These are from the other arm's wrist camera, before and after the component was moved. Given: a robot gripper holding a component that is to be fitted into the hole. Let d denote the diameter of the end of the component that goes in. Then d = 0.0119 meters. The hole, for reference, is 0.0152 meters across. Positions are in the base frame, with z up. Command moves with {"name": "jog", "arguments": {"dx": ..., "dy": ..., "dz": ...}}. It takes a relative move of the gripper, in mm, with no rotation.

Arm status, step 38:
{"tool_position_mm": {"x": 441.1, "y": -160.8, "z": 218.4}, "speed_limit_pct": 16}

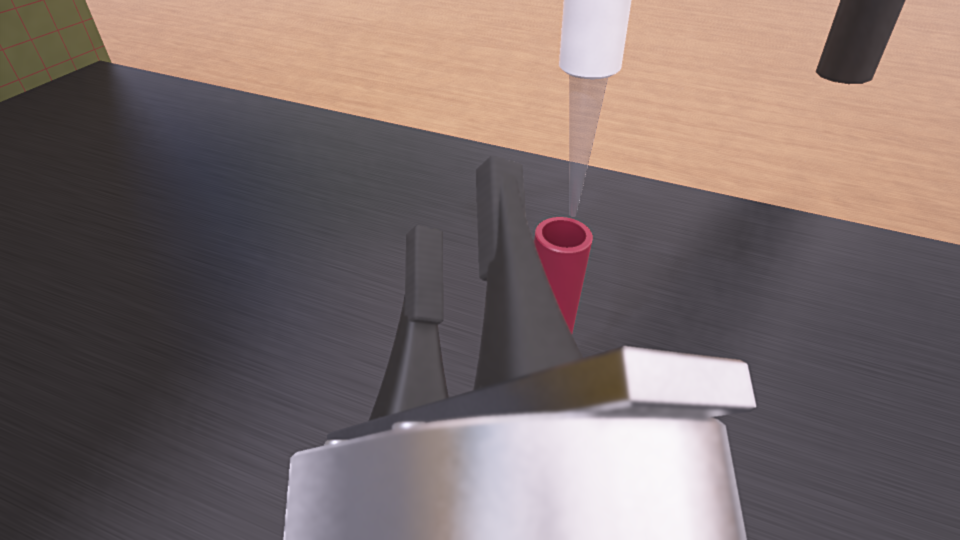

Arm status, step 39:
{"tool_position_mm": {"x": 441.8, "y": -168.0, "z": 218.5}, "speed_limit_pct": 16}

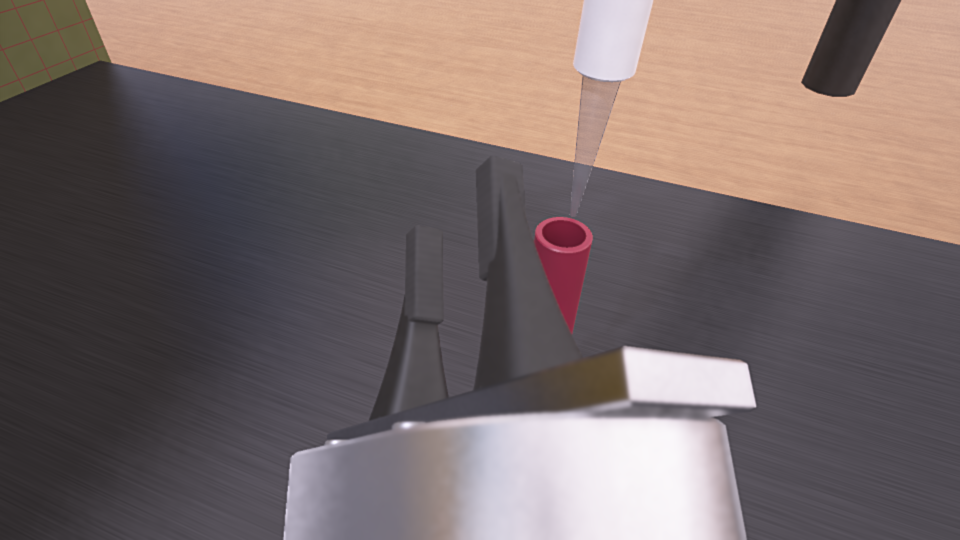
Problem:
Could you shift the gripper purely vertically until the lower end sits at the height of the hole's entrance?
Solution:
{"name": "jog", "arguments": {"dx": 0.0, "dy": 0.0, "dz": -0.2}}
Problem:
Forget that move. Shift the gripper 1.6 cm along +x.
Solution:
{"name": "jog", "arguments": {"dx": 16.0, "dy": 0.0, "dz": 0.0}}
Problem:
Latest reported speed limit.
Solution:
16%
